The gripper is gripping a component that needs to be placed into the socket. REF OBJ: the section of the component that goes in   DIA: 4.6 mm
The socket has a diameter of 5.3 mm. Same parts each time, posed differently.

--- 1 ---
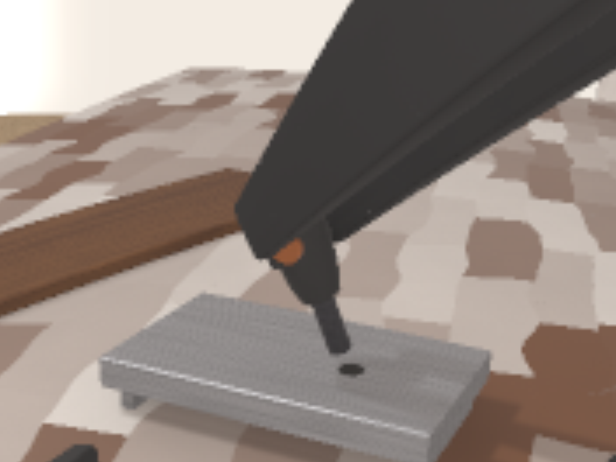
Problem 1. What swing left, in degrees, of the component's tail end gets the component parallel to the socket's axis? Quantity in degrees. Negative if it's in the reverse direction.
-19
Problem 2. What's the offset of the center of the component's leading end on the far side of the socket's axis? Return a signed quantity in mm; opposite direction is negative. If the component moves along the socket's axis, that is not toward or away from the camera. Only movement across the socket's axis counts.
2.4
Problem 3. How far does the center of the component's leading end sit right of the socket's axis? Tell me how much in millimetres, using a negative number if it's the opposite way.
-2.2
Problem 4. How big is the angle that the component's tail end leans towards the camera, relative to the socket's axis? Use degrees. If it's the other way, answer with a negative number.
8
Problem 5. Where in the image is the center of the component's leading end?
[340, 348]
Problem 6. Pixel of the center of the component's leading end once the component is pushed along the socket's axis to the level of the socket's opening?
[339, 363]

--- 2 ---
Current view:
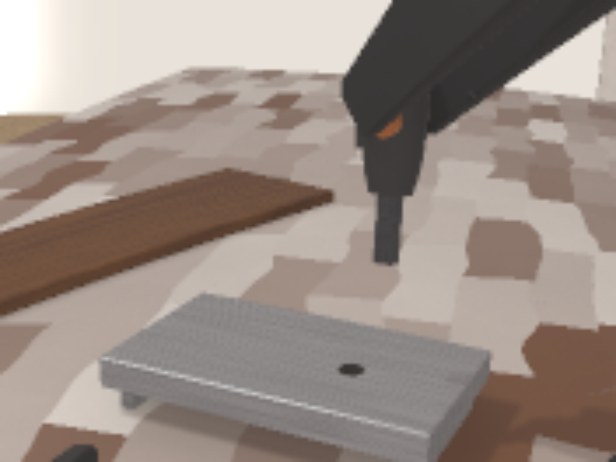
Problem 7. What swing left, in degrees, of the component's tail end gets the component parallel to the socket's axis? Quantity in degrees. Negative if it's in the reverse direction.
0
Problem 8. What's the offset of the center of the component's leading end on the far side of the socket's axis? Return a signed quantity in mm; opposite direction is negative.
-3.0
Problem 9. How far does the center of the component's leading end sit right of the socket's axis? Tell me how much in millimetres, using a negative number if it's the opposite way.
5.2
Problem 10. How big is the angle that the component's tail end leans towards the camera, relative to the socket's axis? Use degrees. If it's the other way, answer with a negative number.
-8
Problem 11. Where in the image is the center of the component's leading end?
[385, 262]
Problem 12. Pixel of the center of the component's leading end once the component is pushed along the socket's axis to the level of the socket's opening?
[378, 378]

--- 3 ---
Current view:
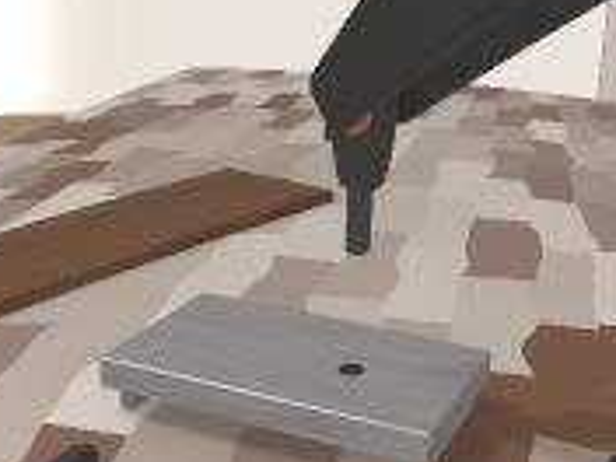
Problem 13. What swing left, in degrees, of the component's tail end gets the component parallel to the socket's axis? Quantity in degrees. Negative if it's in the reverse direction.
0
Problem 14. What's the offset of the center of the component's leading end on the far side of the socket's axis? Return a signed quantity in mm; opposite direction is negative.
0.0
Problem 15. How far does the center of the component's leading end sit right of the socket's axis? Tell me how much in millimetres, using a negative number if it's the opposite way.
0.0
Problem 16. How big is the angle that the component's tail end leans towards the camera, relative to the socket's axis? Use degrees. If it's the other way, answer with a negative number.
0
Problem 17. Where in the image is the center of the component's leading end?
[357, 251]
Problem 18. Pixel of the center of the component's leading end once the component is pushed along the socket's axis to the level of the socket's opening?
[351, 369]

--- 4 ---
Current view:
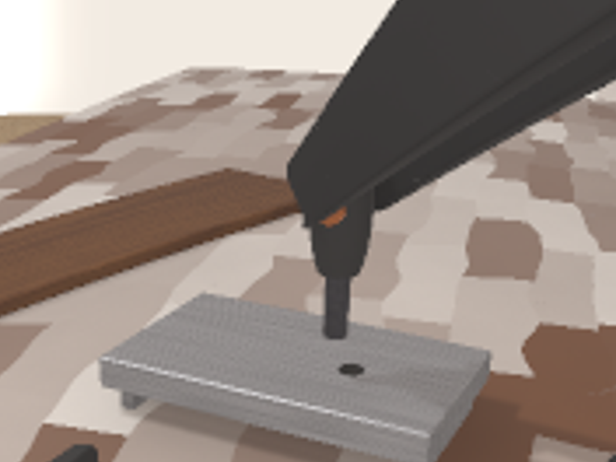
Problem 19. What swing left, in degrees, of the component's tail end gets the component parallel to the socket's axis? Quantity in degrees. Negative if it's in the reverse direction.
1
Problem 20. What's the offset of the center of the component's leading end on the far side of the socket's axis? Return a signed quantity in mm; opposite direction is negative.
-4.2
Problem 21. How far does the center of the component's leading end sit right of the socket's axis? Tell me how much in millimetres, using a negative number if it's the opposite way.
-3.3
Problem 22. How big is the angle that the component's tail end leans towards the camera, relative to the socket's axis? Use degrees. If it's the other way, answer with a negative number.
1
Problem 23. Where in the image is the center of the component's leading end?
[335, 335]
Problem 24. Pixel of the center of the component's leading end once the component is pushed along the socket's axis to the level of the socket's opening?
[333, 378]

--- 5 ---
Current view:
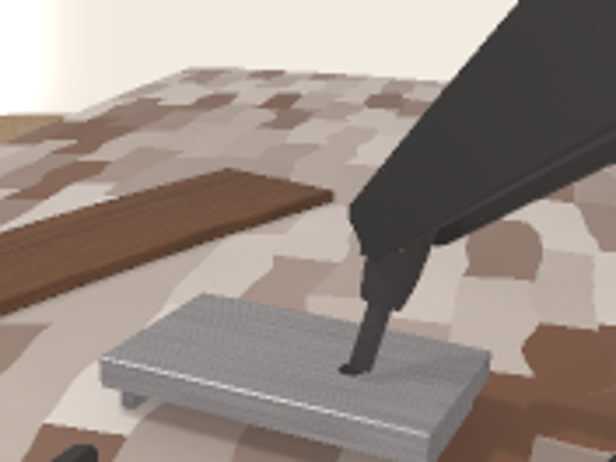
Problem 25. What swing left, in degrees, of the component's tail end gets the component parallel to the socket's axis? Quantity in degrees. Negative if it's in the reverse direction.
15
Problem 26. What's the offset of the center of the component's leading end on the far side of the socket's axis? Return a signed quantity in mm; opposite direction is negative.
-3.6
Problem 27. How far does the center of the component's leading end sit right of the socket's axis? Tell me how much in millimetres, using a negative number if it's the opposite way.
1.6
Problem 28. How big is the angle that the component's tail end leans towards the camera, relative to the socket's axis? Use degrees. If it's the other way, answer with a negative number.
-15
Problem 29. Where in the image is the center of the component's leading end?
[359, 368]
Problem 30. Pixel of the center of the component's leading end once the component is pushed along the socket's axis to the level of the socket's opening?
[359, 378]

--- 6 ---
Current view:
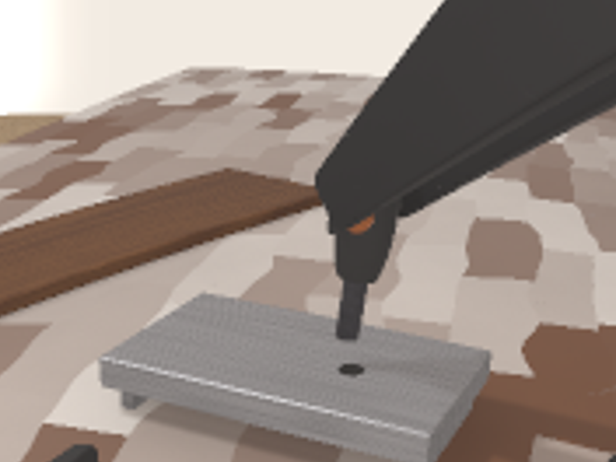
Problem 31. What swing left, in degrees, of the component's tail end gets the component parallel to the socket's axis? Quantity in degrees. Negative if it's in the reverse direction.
6
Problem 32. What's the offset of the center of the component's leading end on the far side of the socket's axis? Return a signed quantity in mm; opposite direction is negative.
1.4
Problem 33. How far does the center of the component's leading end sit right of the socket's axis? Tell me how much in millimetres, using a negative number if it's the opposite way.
-1.1
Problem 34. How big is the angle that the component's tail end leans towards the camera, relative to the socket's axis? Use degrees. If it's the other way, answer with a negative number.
2
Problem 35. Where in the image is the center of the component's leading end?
[346, 336]
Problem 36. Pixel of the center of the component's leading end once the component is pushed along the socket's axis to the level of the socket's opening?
[345, 366]

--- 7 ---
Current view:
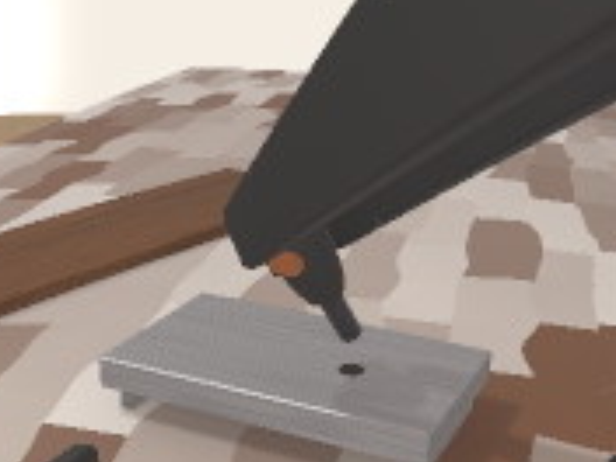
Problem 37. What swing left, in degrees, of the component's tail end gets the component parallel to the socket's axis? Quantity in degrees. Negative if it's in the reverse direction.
-23
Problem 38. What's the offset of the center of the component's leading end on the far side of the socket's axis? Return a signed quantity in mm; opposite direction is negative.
1.7
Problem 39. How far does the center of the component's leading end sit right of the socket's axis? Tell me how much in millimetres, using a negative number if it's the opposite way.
-0.4
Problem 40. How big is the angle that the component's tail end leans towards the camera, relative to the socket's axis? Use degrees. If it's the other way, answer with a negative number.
25
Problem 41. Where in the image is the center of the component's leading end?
[350, 333]
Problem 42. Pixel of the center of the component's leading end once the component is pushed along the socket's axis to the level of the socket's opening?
[349, 365]

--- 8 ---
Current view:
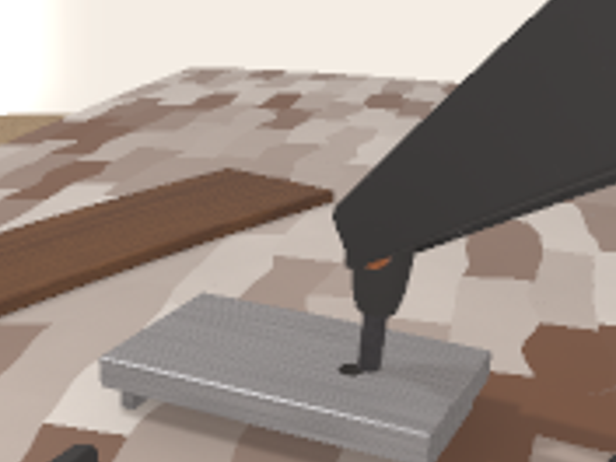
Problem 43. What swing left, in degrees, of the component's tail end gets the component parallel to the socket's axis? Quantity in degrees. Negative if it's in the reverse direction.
3
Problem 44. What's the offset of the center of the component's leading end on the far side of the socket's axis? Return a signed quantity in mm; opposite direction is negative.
0.1
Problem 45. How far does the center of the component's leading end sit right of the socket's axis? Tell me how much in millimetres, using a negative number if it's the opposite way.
3.3
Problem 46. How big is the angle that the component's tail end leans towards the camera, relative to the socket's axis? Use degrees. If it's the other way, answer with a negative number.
4
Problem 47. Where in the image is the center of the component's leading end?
[368, 366]
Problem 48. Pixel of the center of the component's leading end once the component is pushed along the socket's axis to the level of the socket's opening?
[368, 370]
